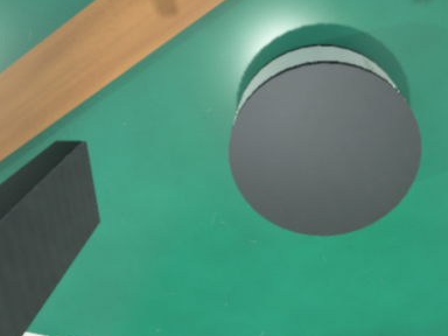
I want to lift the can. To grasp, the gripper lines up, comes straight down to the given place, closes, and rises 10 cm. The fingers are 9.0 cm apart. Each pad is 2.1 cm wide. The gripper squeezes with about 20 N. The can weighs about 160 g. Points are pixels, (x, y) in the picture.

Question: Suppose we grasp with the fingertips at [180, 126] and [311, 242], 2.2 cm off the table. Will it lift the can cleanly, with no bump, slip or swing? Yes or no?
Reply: No
